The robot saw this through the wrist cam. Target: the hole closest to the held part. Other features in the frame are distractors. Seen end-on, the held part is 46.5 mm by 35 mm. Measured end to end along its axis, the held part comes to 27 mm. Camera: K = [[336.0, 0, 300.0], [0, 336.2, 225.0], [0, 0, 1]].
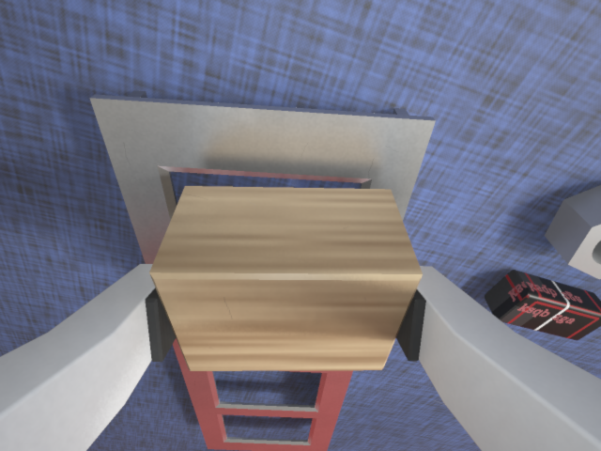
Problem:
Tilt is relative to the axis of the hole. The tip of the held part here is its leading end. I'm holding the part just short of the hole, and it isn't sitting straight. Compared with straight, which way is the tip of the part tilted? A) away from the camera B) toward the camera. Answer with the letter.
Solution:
B
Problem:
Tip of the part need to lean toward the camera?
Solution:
No
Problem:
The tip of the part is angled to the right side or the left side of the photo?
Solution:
It is angled to the left side.
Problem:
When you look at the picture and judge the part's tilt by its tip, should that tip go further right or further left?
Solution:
The tip should go further right.
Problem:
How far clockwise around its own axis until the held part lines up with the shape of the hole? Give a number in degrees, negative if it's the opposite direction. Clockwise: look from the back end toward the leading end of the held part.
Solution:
+2
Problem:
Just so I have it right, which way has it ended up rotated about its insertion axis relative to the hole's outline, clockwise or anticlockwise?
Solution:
Anticlockwise
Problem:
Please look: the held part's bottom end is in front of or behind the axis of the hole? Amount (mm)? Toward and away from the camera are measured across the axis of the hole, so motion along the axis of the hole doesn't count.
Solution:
3 mm in front
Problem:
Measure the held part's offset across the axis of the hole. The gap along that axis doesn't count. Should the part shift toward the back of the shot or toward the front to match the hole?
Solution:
Toward the back
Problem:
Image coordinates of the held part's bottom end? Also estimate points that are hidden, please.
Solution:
(288, 240)
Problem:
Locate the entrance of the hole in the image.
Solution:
(266, 235)
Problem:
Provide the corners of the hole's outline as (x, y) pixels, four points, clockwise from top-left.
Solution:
(167, 173), (362, 185), (341, 282), (189, 274)
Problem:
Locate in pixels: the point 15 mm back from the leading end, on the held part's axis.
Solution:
(287, 286)
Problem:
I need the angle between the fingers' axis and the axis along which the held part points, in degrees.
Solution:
26
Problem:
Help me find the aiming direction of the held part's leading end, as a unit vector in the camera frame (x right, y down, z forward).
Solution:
[-0.02, -0.66, 0.75]
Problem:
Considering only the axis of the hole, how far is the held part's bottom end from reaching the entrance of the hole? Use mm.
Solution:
5 mm
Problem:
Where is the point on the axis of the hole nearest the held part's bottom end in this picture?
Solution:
(264, 247)
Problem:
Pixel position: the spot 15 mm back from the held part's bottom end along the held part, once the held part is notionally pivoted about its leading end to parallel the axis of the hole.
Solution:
(285, 285)
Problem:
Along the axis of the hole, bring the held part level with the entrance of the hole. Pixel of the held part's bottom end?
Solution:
(289, 228)
